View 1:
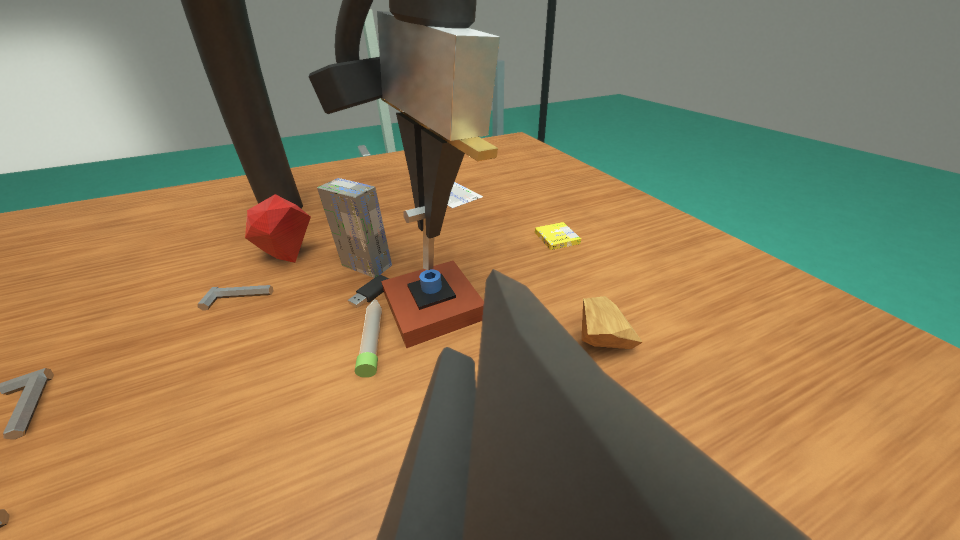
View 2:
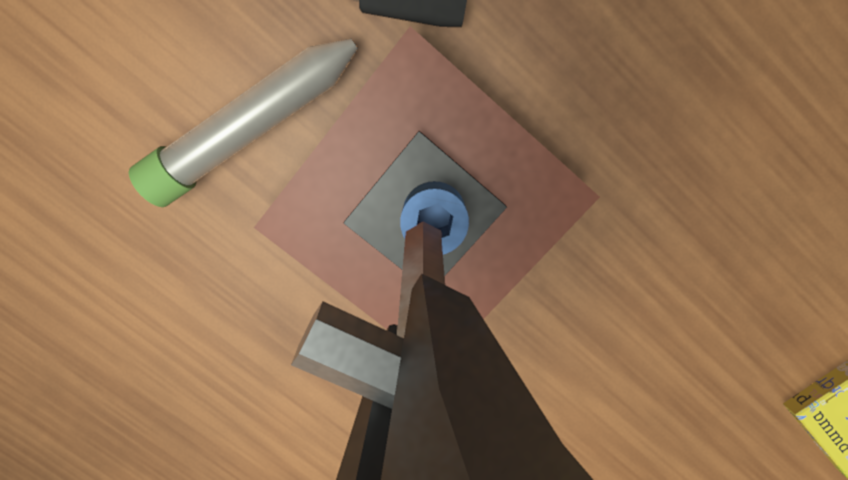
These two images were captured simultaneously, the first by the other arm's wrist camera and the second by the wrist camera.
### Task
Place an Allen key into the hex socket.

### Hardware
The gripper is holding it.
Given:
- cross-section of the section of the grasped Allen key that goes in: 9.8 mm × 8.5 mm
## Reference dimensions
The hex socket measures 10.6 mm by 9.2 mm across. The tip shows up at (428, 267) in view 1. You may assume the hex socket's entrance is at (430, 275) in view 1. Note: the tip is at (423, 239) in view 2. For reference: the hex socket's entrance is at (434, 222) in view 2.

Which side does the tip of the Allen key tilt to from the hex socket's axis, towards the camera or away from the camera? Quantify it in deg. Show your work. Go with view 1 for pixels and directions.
If it were straight, the Allen key would be seen about 54° from end-on
It's seen about 51° from end-on
Its rear end leans 54 - 51 = 3° towards the camera, so its tip points away from the camera
Answer: Away, 3 degrees

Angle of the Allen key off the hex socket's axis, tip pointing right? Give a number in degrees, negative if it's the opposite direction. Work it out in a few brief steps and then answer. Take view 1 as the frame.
Tip at (428, 267)
20 mm back along its center line: (428, 247)
If it were straight, that would be at (425, 246)
The difference has a component of 3.0 px right
At about 1.26 px/mm, that's 3.0 / 1.26 = 2.4 mm
Its rear end leans asin(2.4 / 20) = 7° that way, so its tip points left
Answer: -7

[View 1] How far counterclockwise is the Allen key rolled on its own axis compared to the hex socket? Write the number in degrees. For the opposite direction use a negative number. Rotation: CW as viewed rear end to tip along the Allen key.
11

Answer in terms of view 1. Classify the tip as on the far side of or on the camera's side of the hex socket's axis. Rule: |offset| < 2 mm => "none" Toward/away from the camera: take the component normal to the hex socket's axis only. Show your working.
View 1: tip at (428, 267), hex socket at (430, 275)
View 2: tip at (423, 239), hex socket at (434, 222)
Let g be the gap along the axis, d the offset away from view 1's camera, and s the offset to the right in view 1
s ≈ -0.5 mm
In view 1 it looks 7.3 mm out along the axis: 0.8 g + 0.6 d = 7.3
In view 2 it looks -2.8 mm across the axis (right is positive): 0.84 d + 0.54 s = -2.8
Solving: g = 11.4 mm, d = -3.0 mm
Answer: Camera's side

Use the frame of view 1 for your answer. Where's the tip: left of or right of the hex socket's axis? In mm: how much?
Left, 0.5 mm
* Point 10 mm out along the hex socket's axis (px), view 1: (428, 266)
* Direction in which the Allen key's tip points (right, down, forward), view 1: [-0.11, 0.77, 0.63]
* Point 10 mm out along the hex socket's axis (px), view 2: (434, 232)
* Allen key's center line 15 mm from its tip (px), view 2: (423, 267)
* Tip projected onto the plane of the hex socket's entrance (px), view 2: (423, 227)
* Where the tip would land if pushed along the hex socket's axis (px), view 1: (429, 277)
